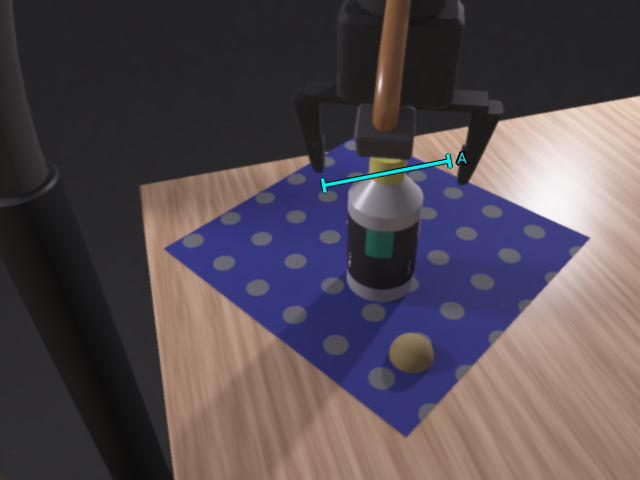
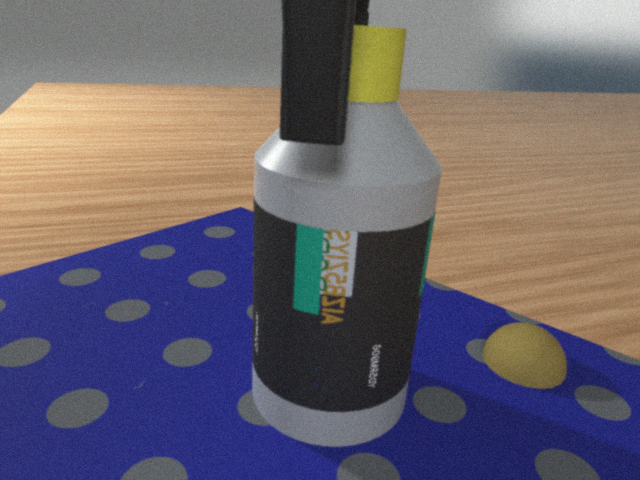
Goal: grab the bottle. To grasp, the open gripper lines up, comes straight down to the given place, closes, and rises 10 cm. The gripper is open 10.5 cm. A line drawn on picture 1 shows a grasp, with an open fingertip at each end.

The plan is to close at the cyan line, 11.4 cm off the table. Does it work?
Yes.
